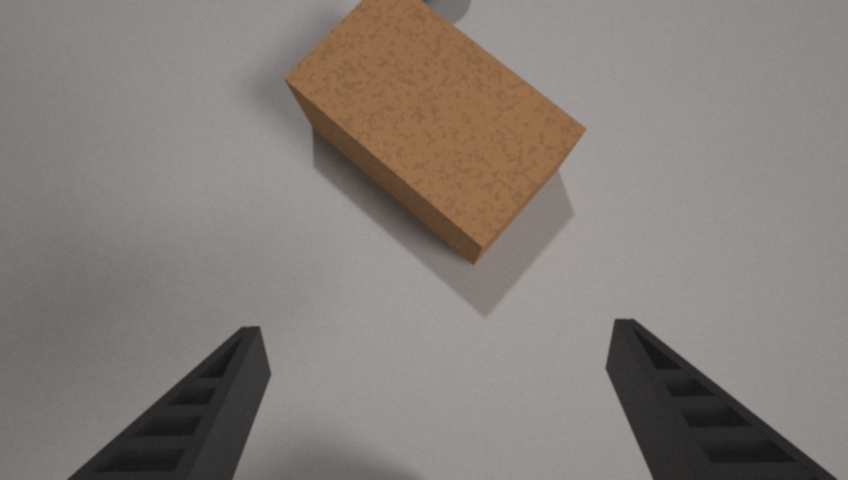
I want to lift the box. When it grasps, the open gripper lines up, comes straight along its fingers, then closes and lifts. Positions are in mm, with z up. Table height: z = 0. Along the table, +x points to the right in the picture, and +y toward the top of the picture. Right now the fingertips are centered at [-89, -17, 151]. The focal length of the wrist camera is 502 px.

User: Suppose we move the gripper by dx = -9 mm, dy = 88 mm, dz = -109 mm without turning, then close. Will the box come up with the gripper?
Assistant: No.

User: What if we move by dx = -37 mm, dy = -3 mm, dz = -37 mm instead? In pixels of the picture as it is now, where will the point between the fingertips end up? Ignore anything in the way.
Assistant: [315, 356]

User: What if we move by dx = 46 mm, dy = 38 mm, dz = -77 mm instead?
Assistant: [553, 246]

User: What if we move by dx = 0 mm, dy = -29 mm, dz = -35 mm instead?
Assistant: [437, 448]

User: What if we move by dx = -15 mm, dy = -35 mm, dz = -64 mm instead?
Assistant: [391, 448]
